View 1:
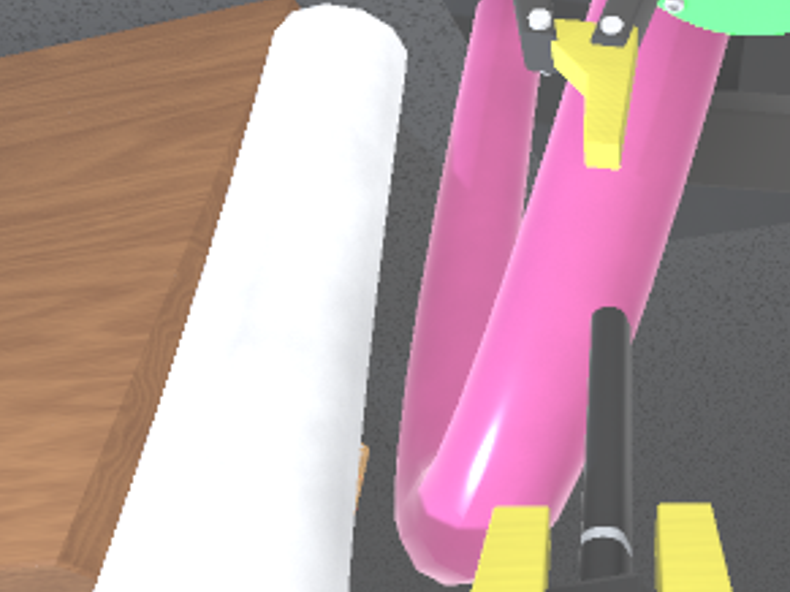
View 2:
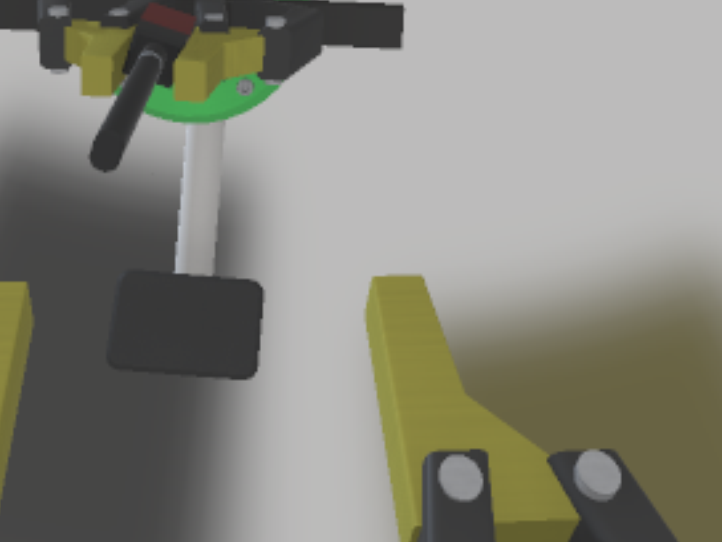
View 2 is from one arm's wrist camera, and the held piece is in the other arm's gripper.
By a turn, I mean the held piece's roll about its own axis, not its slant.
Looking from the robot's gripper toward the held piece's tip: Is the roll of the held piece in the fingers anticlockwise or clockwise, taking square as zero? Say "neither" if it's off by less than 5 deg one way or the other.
anticlockwise
